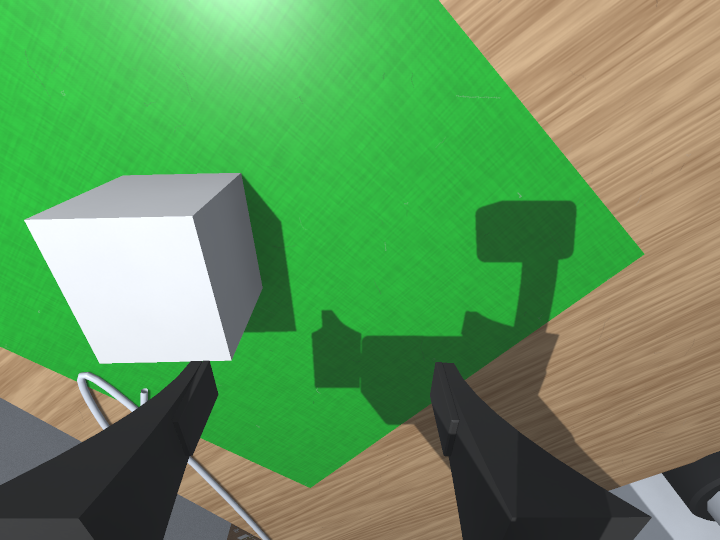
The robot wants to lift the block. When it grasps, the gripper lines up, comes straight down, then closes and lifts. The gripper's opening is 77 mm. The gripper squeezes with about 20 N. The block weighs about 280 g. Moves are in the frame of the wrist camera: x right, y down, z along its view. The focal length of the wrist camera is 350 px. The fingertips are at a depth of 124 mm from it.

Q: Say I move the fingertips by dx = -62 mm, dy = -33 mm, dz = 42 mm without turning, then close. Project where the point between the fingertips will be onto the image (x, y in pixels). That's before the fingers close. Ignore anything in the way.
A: (201, 281)

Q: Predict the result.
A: A finger hits the block on the way in.

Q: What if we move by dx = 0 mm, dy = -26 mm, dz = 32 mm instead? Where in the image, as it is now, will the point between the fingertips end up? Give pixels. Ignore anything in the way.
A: (331, 297)

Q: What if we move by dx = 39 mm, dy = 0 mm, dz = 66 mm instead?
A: (408, 340)

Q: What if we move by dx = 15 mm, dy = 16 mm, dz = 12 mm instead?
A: (365, 410)

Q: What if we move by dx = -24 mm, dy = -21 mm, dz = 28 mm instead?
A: (276, 310)
